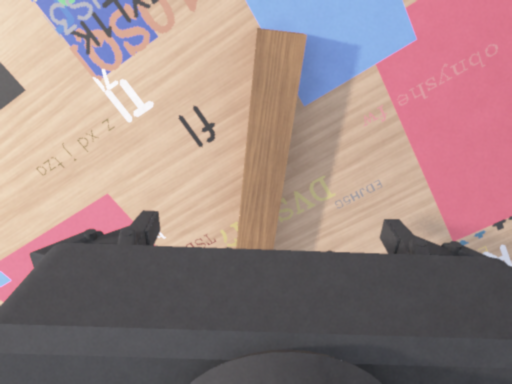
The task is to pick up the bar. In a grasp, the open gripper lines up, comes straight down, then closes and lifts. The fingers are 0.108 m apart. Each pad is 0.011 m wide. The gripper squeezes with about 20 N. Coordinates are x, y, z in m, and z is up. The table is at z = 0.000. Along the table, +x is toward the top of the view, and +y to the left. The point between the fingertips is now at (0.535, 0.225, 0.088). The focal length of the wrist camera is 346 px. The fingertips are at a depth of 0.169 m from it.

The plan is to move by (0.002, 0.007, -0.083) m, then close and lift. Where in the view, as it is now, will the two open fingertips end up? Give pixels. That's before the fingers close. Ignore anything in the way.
(178, 155) and (333, 160)

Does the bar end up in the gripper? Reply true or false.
true

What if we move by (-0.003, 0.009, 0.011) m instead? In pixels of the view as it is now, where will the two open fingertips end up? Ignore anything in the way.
(136, 238) and (368, 246)

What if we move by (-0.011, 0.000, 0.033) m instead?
(143, 285) and (401, 294)
